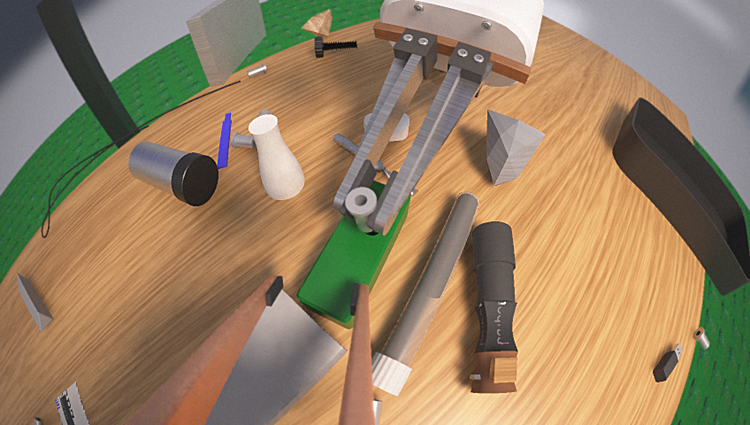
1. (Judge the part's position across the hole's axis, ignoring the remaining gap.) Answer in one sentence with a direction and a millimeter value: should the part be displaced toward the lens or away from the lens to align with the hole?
It should be displaced 4.4 mm away from the lens.

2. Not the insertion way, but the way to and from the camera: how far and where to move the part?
4.4 mm farther from the camera

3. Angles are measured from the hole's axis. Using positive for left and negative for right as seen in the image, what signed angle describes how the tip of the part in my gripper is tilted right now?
-7°

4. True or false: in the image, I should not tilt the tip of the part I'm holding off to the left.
False

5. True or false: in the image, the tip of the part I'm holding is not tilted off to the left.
True

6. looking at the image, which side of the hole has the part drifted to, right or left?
left

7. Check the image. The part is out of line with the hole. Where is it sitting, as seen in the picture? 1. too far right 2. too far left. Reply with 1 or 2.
2

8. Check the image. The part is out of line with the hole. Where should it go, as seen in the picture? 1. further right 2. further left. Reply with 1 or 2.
1
